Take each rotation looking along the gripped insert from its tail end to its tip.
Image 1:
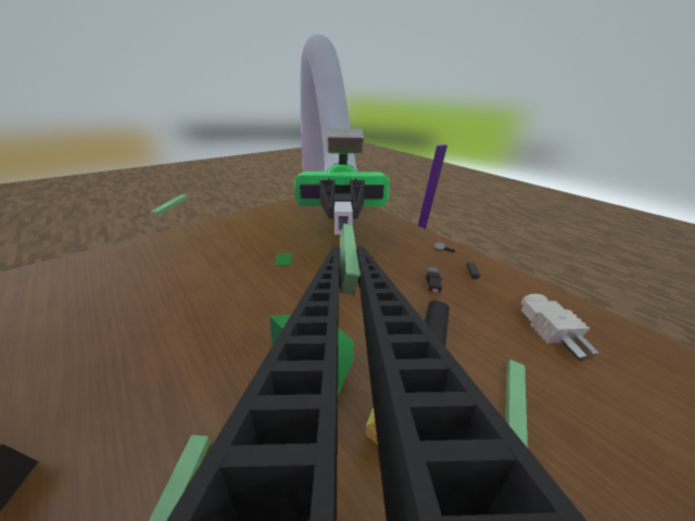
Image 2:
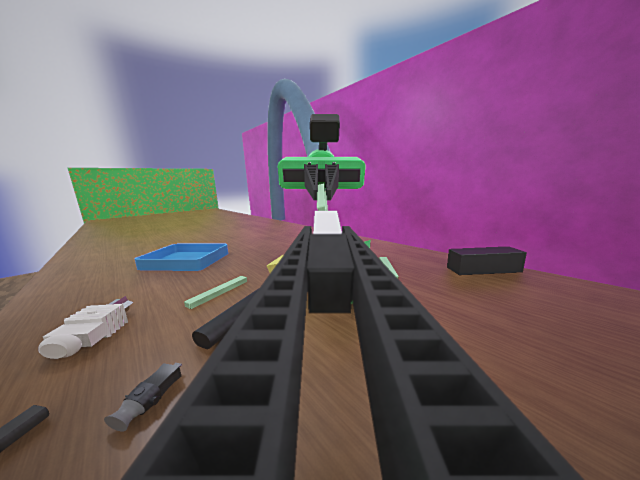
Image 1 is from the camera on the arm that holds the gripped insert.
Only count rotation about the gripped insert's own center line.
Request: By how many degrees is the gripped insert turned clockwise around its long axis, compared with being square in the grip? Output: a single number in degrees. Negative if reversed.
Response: 15
